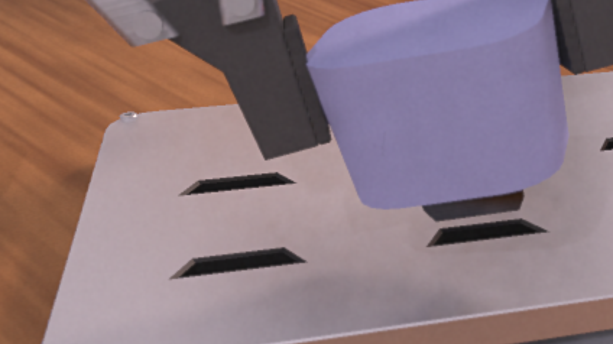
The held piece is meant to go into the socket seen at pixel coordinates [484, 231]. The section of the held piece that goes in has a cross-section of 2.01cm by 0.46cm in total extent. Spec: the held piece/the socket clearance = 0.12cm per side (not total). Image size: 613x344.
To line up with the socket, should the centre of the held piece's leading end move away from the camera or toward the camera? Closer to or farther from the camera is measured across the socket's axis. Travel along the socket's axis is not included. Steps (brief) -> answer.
Tip at [479, 211], socket at [484, 231]
Gap along the axis ≈ 12.1 mm
Pushed straight in, it lands at [481, 267]
Its miss has a component of 35.5 px toward the camera
Scale that way ≈ 2.1 px/mm
Offset = 35.5 / 2.1 = 16.9 mm
So: away
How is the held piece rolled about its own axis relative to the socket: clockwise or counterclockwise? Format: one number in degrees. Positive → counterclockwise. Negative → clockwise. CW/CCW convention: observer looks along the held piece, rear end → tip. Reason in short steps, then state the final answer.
Across its tip, its midline runs from [438, 217] to [519, 205]
Matched to the socket, that would run from [438, 223] to [519, 199]
So it's rolled about 20° clockwise
So: -20
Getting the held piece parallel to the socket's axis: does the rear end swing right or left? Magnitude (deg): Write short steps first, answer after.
Tip at [479, 211]
30 mm back along its center line: [441, 68]
If it were straight, that would be at [471, 63]
The difference has a component of 30.2 px left
At about 5.48 px/mm, that's 30.2 / 5.48 = 5.5 mm
Its rear end leans asin(5.5 / 30) = 11° that way, so its tip points right
So: right, 11 degrees
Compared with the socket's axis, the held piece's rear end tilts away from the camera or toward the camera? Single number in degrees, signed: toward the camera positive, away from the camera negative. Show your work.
If it were straight, the held piece would be seen about 66° from end-on
It's seen about 65° from end-on
Its rear end leans 66 - 65 = 1° toward the camera, so its tip points away from the camera
So: 1
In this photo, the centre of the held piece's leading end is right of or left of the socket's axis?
left
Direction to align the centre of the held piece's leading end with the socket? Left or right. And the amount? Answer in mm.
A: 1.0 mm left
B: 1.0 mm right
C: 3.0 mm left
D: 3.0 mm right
B
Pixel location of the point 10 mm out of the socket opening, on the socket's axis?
[482, 188]
